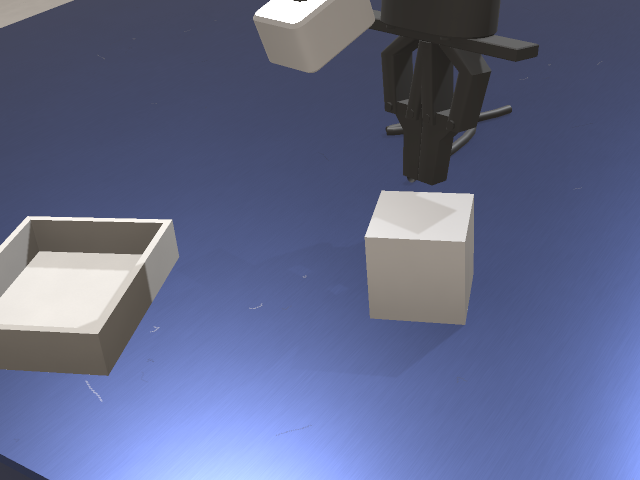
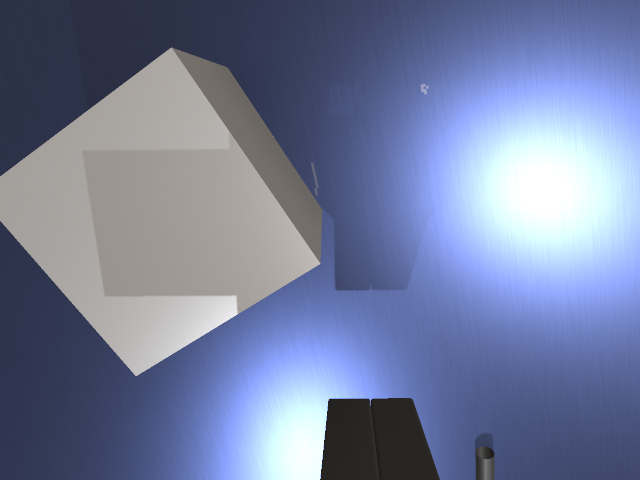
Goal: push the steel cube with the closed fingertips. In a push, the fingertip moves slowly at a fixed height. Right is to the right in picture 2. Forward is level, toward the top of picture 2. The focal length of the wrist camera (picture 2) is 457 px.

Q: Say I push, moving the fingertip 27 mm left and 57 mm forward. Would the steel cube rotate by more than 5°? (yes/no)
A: yes

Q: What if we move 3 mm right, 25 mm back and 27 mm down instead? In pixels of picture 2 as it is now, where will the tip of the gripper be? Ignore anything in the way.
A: [369, 428]

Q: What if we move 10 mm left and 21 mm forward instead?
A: [327, 337]

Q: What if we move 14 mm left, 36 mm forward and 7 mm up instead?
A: [308, 291]

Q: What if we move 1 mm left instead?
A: [366, 417]

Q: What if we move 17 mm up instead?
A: [377, 472]
